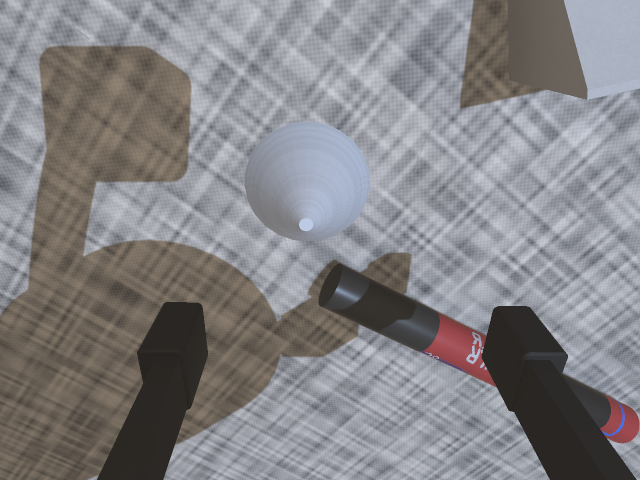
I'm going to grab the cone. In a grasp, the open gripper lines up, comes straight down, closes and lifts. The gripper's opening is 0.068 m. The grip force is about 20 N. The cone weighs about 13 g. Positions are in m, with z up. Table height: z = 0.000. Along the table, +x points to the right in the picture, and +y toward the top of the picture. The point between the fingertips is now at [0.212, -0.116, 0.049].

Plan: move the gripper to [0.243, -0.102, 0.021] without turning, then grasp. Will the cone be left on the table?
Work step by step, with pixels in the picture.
Open fingertips: [329, 226] and [563, 230]
Their height above the table: 0.021 m
Way in: a finger hits the cone at [301, 229].
Answer: Yes.
